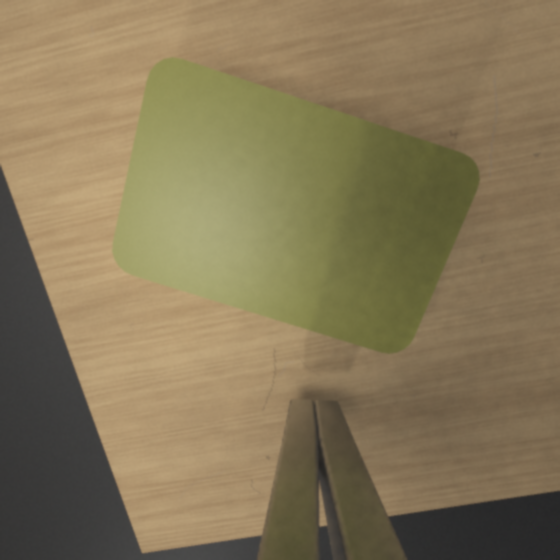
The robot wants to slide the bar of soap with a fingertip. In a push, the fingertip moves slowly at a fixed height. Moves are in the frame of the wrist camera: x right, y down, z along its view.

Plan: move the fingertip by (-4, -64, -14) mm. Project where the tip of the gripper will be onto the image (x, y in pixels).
(303, 219)

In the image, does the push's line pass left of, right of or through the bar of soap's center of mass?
Right of it

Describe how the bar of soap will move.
It slides, and turns counterclockwise by about 20° (seen from above).

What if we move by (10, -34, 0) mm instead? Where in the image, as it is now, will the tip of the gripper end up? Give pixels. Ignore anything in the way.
(344, 314)
